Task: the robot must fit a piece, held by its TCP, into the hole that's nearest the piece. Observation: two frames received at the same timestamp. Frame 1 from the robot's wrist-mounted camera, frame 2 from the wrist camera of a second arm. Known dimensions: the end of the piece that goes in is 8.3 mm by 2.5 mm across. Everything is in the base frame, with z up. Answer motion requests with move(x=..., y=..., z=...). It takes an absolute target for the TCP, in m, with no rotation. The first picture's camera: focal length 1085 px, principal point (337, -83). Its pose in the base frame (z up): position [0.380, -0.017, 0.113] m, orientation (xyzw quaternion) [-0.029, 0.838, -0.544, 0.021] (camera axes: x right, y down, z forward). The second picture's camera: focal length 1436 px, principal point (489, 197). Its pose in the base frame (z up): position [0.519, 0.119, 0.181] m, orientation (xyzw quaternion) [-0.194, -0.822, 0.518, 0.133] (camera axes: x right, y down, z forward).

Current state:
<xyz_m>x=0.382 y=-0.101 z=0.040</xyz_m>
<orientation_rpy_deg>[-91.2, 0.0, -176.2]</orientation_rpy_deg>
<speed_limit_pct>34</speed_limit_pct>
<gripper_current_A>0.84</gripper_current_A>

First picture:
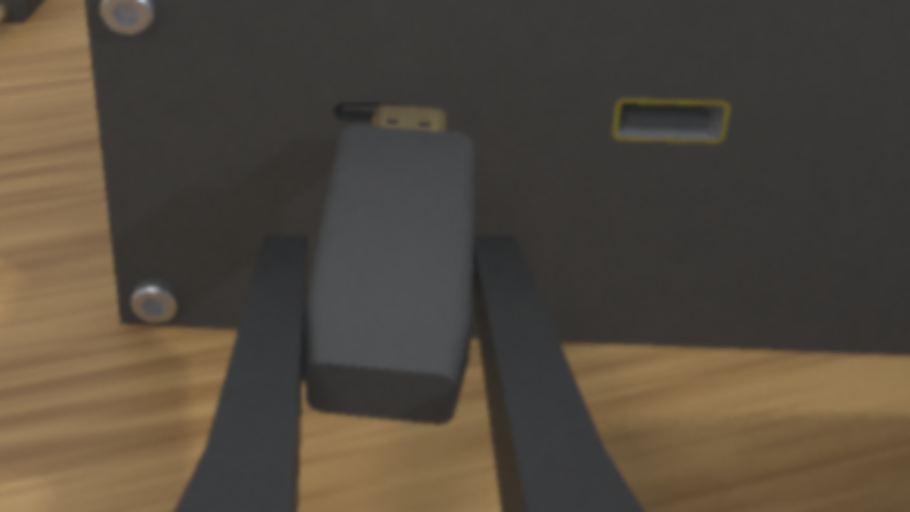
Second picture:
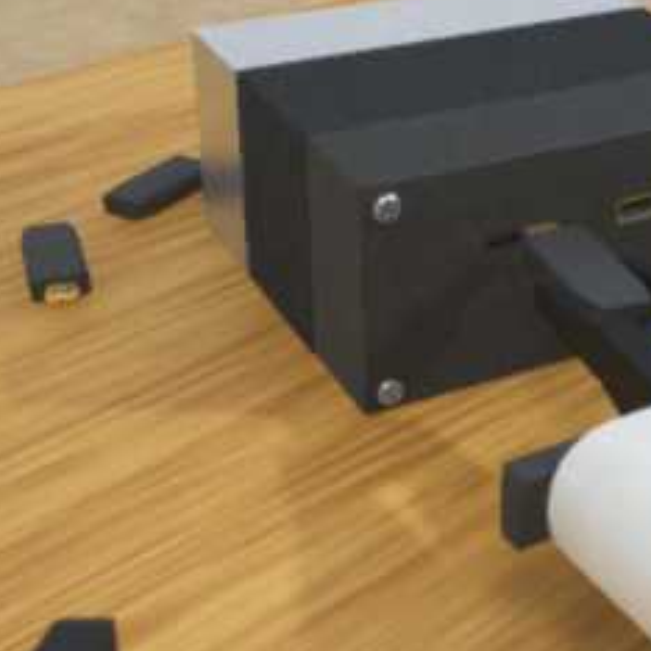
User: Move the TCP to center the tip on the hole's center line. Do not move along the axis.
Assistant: move(x=0.387, y=-0.101, z=0.036)
